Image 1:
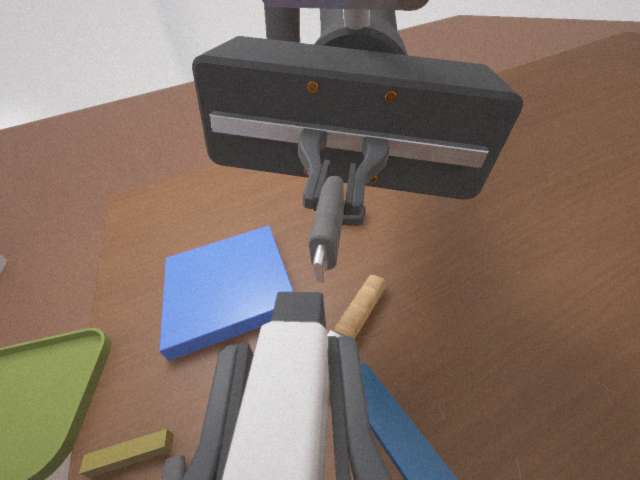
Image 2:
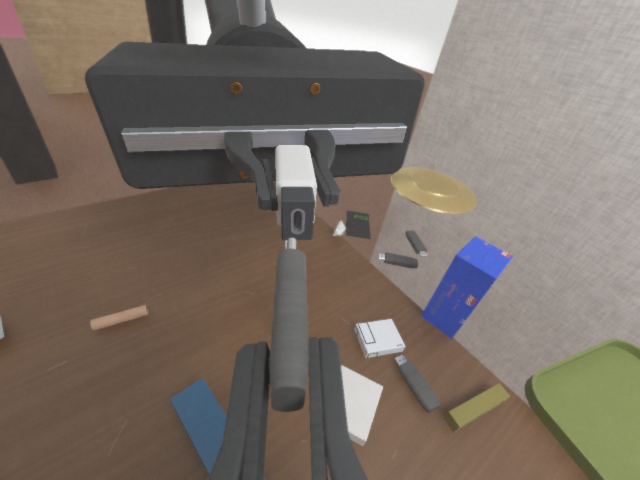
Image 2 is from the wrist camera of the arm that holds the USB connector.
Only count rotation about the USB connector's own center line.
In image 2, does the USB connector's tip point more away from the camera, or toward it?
Away

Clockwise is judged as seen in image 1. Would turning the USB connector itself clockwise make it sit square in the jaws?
Yes

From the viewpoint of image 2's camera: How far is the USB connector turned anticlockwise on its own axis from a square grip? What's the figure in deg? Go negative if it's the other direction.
-10
